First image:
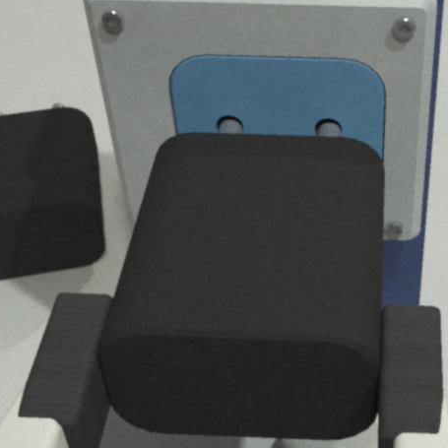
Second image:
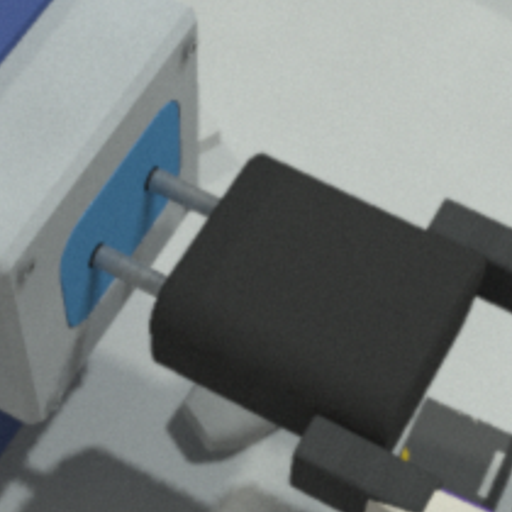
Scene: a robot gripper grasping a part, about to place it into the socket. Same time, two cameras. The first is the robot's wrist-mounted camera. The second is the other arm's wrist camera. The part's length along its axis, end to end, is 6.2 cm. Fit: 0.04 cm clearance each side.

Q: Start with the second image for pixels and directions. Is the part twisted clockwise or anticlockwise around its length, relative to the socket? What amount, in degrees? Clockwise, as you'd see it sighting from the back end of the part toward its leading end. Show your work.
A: Across its leading end, its midline runs from (91, 263) to (158, 170)
Matched to the socket, that would run from (91, 263) to (158, 170)
So it's rolled about 0°
Final answer: 0°
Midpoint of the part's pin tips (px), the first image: (280, 128)
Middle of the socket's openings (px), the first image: (278, 127)
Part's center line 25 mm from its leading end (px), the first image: (266, 217)
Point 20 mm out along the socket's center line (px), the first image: (268, 197)
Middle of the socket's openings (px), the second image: (123, 216)
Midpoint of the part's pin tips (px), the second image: (125, 215)
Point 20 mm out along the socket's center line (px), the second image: (219, 263)
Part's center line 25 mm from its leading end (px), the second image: (245, 275)
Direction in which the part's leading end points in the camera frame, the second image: [-0.87, -0.44, 0.23]
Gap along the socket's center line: 0.2 mm
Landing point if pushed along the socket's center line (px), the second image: (124, 215)
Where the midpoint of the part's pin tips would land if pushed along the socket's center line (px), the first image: (280, 128)
